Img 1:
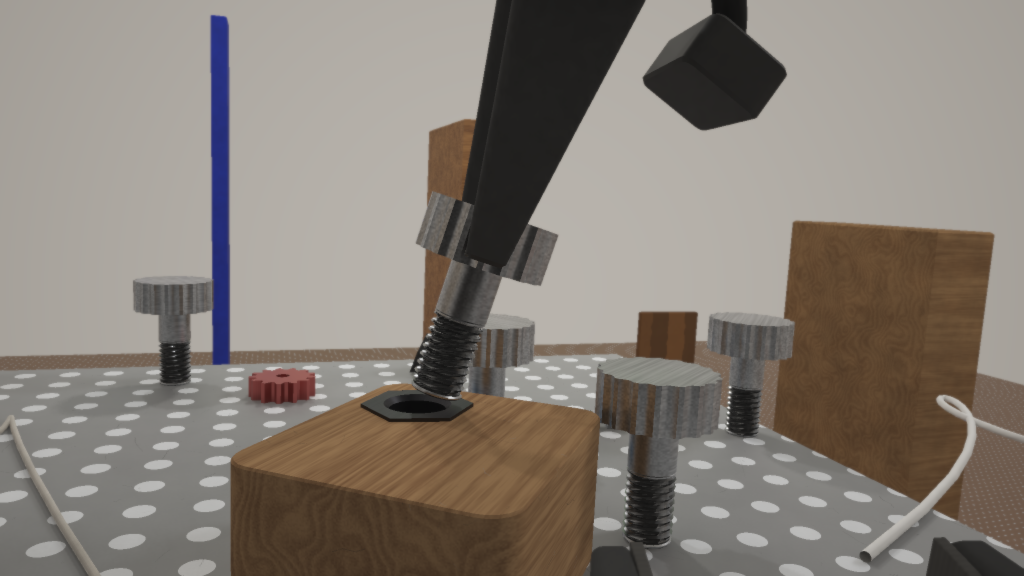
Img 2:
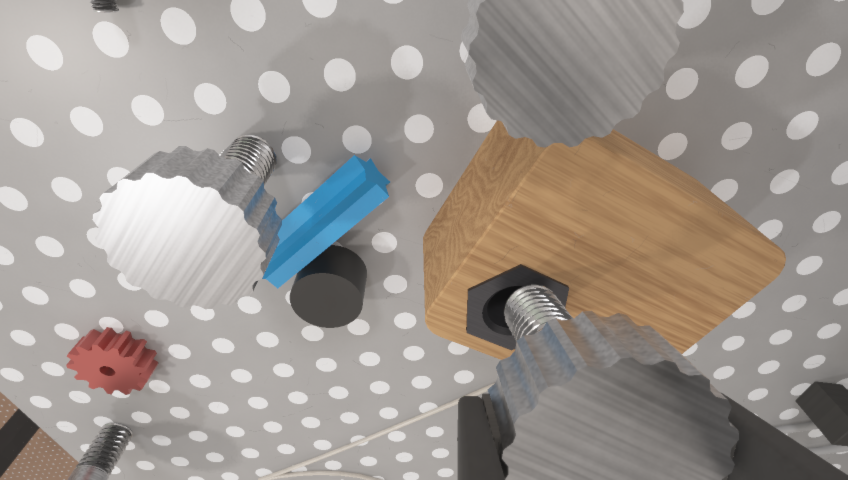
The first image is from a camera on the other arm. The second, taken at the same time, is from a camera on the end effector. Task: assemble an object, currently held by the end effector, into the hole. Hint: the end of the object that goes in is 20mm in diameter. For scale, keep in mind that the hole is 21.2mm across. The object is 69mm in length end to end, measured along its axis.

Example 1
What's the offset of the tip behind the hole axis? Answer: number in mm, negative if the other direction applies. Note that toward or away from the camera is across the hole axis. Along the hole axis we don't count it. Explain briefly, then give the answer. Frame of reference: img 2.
Img 2: tip at (531,309), hole at (516,311)
Img 1: tip at (435,391), hole at (417,403)
Let g be the gap along the axis, d the offset away from img 2's camera, and s the offset to the right in img 2
s ≈ 5.4 mm
In img 2 it looks 0.6 mm out along the axis: 0.7 g + 0.71 d - 0.02 s = 0.6
In img 1 it looks 4.5 mm out along the axis: 0.96 g - 0.1 d - 0.26 s = 4.5
Solving: g = 5.7 mm, d = -4.6 mm
Answer: -4.6

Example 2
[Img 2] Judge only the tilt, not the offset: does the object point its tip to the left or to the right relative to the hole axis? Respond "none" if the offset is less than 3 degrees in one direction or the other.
left

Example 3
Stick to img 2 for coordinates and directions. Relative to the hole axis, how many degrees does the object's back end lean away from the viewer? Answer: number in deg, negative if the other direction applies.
-15
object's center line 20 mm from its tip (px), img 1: (452,340)
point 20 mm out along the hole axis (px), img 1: (419,350)
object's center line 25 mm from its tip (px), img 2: (552,346)
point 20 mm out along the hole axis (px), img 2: (527,352)
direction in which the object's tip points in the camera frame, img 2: [-0.02, -0.29, 0.96]
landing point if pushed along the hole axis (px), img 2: (527,298)
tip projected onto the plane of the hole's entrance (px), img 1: (434,406)
